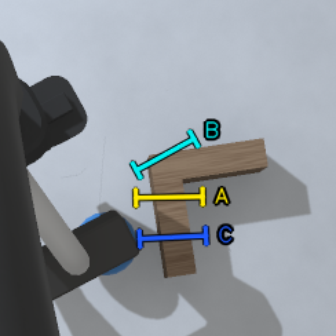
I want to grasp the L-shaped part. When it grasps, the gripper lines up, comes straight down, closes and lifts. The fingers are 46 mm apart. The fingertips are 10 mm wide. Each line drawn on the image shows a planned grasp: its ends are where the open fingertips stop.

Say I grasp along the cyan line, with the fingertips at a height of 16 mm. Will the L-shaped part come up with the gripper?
No.
